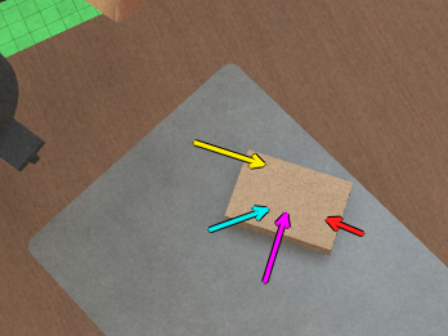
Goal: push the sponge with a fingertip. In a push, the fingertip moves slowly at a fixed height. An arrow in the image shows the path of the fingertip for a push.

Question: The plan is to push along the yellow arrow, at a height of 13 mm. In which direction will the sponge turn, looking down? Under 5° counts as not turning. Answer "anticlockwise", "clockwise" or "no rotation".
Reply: clockwise
